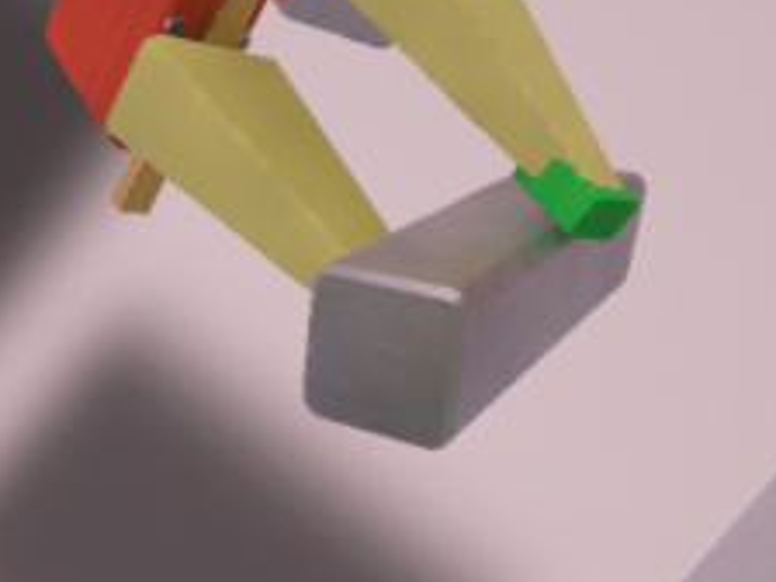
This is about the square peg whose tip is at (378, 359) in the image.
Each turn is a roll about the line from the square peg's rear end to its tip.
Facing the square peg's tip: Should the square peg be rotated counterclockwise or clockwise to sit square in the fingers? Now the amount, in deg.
28.5 degrees clockwise
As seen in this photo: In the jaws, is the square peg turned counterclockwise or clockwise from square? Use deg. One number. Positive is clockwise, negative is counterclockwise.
-28.5
